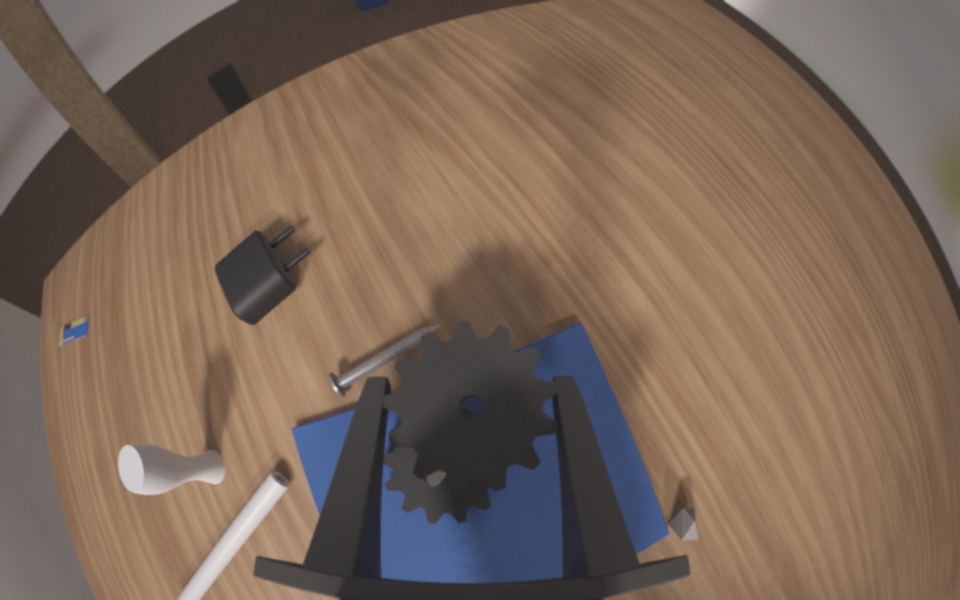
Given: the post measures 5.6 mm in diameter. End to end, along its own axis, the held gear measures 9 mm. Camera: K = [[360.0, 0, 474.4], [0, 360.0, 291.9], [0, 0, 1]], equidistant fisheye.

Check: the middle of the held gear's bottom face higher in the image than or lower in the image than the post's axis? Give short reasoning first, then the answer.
Leading end at (471, 408), post at (432, 477)
Gap along the axis ≈ 0.5 mm
Pushed straight on, it lands at (471, 408)
Its miss has a component of 70.2 px toward the top of the picture
Scale that way ≈ 3.18 px/mm
Offset = 70.2 / 3.18 = 22.1 mm
So: higher
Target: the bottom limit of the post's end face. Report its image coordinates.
(432, 486)
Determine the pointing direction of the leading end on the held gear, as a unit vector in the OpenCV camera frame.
[0.01, 0.36, 0.93]
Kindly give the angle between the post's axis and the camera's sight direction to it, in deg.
11
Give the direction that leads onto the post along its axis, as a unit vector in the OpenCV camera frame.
[0.00, 0.36, 0.93]
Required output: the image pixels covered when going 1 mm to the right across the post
3.3
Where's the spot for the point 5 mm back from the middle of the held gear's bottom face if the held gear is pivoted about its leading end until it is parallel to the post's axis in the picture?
(471, 407)
